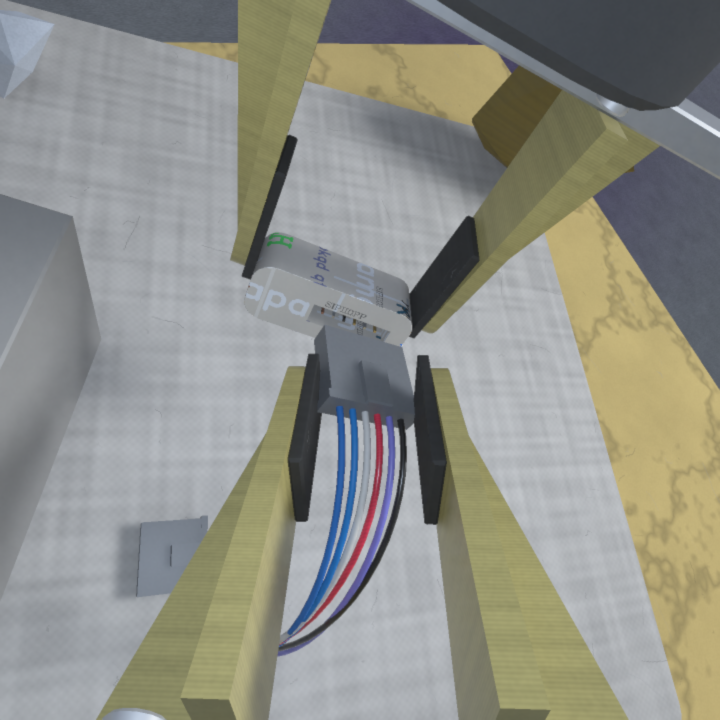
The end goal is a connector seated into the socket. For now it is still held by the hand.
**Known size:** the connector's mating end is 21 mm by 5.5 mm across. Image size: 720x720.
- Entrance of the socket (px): (348, 326)
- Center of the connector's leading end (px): (359, 342)
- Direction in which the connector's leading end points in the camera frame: [-0.12, -0.78, 0.61]
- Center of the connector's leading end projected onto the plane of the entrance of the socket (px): (360, 310)
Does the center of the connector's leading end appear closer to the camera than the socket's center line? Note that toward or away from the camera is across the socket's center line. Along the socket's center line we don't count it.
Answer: Yes
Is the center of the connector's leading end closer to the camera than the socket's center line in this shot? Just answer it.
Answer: Yes
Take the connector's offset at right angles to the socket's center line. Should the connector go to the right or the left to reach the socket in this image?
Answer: The left
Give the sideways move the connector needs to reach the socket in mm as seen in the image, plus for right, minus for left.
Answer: -2.7 mm
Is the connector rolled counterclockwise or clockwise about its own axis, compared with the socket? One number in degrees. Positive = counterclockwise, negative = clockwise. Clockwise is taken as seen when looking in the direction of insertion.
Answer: -5
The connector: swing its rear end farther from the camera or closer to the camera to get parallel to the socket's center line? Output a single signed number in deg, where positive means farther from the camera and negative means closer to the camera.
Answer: -6
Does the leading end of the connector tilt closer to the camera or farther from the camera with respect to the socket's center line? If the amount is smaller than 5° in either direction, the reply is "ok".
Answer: Closer
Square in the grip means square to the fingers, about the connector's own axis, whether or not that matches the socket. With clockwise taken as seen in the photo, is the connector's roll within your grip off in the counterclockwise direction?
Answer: No
